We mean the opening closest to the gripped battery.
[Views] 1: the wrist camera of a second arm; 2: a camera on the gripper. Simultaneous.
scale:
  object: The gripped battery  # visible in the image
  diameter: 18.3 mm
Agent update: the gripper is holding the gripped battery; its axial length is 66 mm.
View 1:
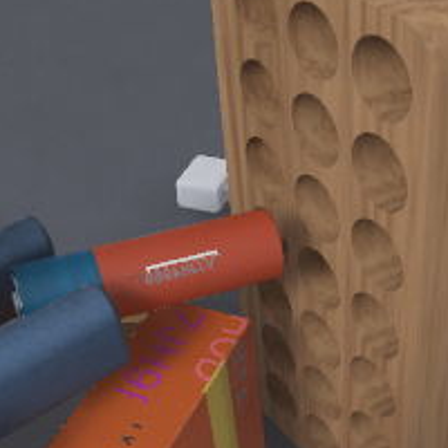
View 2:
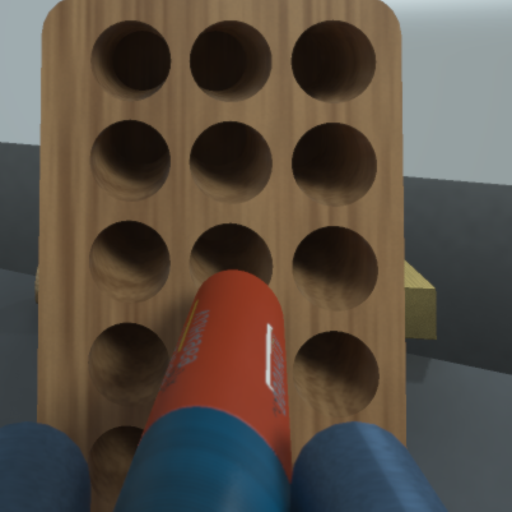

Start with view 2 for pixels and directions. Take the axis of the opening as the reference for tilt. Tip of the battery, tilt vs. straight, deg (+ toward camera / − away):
-7°
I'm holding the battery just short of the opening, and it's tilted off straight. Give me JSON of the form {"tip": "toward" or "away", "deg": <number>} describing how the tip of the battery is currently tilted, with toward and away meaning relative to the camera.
{"tip": "away", "deg": 7}
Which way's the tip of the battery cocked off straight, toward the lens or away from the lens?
Away
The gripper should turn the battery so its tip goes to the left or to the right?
So the tip goes to the left.
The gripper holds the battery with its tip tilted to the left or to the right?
The tip is tilted to the right.
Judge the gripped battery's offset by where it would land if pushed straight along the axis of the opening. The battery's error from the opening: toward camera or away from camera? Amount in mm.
Away from camera, 3.8 mm.
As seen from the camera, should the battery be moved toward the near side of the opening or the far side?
near
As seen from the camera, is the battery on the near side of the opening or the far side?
far
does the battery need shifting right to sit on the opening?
yes
